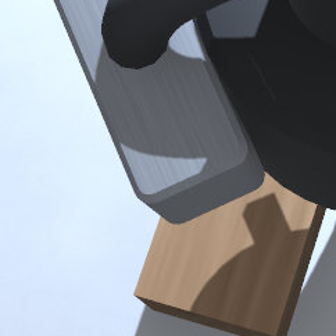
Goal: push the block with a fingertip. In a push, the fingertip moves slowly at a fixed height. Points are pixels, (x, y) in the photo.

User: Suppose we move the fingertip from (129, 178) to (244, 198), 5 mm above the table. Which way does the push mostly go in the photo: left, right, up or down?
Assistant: right

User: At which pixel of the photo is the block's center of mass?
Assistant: (237, 243)

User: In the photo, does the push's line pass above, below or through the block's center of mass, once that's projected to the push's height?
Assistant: Above it

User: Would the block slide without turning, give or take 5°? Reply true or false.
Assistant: false
